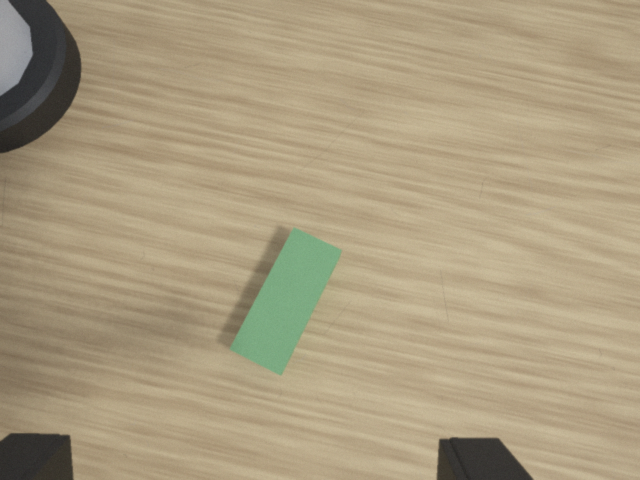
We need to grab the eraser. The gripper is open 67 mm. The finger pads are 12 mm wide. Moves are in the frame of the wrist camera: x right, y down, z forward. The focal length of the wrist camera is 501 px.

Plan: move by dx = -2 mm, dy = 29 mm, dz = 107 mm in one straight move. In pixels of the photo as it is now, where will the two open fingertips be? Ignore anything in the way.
[201, 415] and [369, 417]

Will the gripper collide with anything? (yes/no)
no
